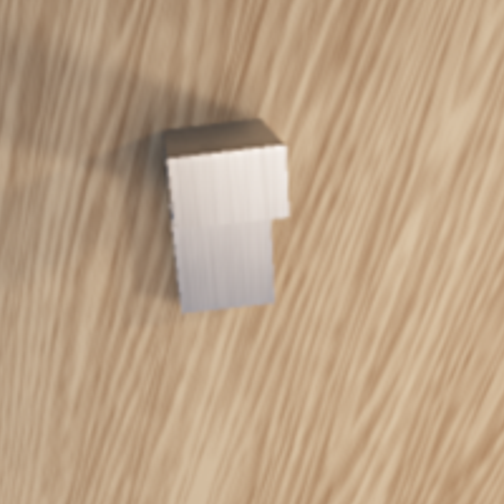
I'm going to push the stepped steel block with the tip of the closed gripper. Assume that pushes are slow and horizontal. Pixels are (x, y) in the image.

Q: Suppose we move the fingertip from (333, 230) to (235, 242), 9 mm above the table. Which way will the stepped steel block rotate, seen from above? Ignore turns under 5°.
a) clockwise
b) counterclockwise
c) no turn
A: a
